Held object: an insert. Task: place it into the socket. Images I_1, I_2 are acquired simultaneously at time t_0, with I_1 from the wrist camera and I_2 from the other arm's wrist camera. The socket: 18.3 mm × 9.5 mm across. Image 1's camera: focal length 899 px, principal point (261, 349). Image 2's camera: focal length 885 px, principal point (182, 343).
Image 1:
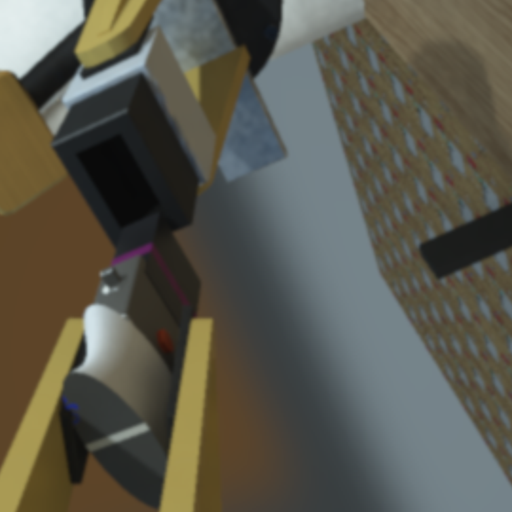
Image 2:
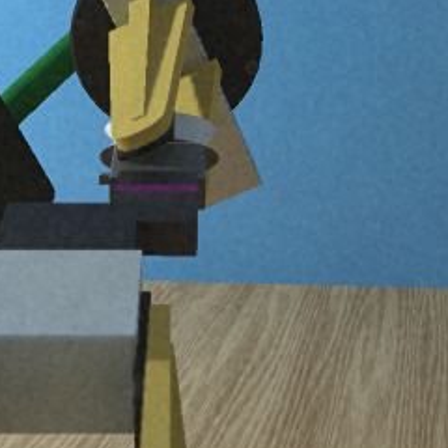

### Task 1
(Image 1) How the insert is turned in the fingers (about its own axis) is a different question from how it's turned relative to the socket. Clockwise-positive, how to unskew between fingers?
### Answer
+25.1°

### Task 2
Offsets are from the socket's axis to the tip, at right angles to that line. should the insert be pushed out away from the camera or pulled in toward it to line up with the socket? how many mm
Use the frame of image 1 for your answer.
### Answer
pulled in toward the camera, 11 mm

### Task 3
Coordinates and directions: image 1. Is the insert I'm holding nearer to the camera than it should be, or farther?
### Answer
It's farther than it should be.

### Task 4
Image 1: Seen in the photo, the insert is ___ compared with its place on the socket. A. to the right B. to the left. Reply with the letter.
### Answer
A

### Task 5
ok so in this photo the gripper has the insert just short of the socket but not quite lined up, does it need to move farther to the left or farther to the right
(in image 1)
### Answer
farther to the left

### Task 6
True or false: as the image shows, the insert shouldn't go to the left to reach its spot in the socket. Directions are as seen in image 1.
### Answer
False
